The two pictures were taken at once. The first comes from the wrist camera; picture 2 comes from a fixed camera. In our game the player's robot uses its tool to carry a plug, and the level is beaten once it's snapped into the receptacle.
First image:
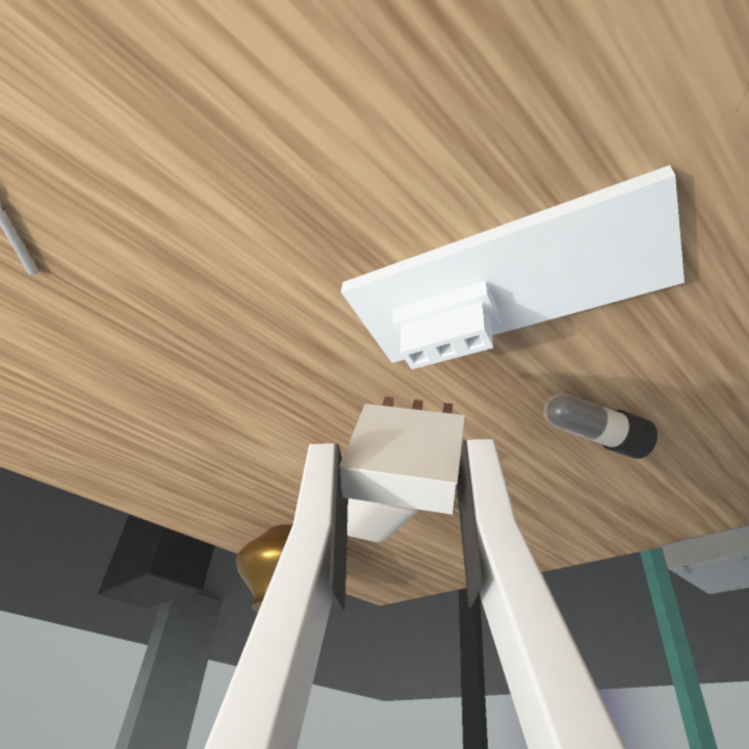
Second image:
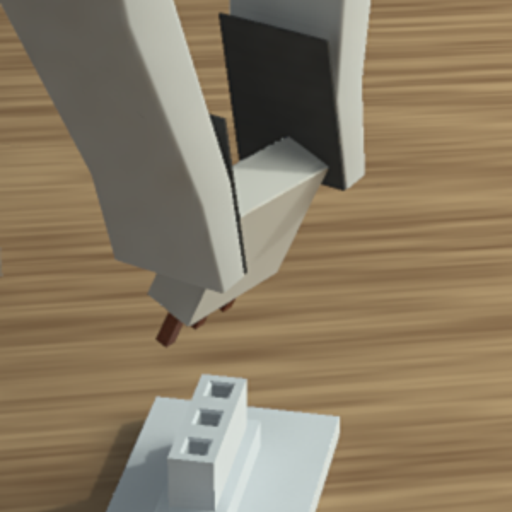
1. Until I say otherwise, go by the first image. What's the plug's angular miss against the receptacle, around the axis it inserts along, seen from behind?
24 degrees clockwise
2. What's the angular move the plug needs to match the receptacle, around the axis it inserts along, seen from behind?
24 degrees counterclockwise
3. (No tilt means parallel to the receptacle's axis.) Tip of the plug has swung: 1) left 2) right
2
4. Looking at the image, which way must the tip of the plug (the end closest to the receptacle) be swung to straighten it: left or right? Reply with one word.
left
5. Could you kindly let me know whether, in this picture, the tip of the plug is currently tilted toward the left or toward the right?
The tip is tilted toward the right.
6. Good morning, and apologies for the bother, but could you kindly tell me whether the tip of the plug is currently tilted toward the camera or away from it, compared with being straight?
Away
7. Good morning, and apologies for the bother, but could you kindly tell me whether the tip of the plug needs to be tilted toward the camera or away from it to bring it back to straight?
Toward
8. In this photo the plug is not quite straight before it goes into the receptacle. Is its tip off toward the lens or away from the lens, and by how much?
Away from the lens, 20°
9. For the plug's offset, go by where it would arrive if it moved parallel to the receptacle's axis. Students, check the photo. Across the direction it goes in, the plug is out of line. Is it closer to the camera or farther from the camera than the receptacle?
Farther
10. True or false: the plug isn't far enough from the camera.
False
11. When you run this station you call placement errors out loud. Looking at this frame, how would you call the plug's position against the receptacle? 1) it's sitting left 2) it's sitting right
1
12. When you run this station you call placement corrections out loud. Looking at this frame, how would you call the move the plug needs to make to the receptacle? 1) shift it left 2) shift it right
2
